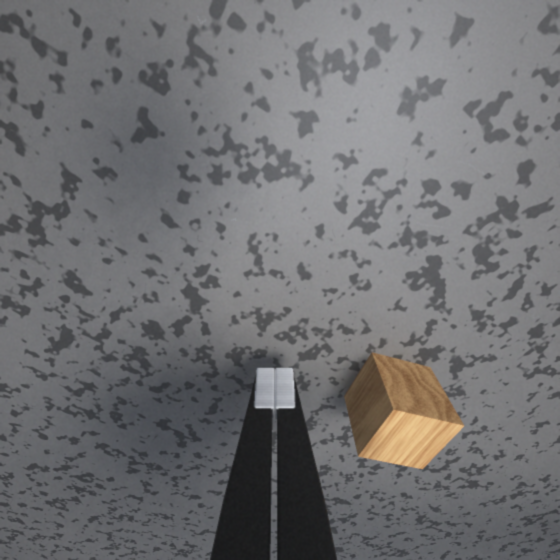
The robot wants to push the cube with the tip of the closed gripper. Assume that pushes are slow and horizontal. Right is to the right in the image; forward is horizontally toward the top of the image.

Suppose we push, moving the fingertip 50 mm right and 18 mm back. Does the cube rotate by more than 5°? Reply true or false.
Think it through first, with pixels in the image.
The push goes from [274, 372] to [379, 399].
In the image, it goes mostly right.
The center of mass is at [396, 409]. Projected to the push's height, it's at [394, 403].
The push's line passes through the center of mass.
Pushing right, through the center of mass, slides it with almost no turn.
Answer: false

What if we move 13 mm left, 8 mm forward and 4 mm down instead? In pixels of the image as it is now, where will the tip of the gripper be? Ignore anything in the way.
[246, 353]
